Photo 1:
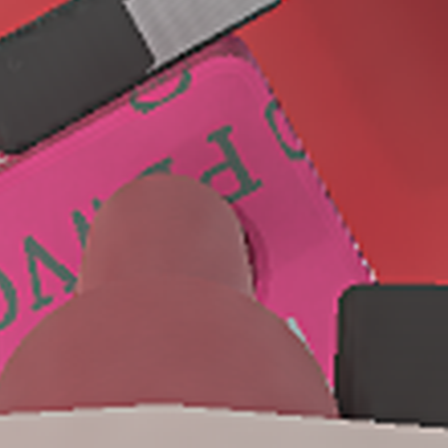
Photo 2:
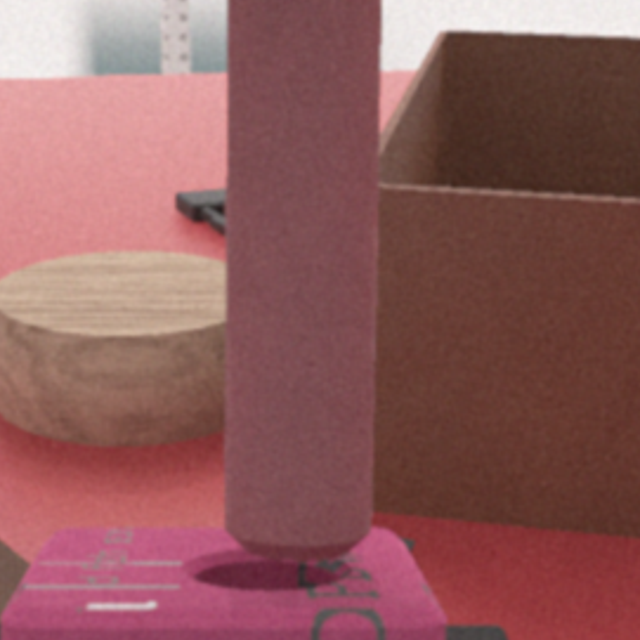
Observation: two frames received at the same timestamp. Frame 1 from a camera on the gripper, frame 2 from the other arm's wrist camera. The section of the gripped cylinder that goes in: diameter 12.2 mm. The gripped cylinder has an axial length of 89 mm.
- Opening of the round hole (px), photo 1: (178, 275)
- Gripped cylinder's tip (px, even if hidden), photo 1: (165, 249)
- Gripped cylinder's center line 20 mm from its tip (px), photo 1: (164, 299)
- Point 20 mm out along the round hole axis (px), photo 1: (179, 328)
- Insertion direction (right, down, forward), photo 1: [-0.03, -0.03, 1.00]
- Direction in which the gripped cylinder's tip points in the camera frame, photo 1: [-0.03, -0.03, 1.00]
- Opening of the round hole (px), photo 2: (266, 568)
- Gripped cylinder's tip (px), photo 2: (297, 548)
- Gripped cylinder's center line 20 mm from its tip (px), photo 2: (300, 309)
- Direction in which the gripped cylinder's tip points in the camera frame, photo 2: [-0.01, 0.99, 0.16]
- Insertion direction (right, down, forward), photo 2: [-0.01, 0.99, 0.16]
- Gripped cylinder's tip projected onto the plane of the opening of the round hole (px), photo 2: (297, 569)
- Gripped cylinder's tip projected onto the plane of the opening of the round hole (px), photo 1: (165, 245)

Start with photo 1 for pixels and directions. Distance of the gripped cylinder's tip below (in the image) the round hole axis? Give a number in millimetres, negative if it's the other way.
-2.4

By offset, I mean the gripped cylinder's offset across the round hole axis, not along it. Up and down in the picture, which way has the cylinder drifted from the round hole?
Up

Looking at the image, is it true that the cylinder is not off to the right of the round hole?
Yes

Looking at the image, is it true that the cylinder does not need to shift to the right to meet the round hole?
No

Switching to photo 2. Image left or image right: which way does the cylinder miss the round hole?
Image right
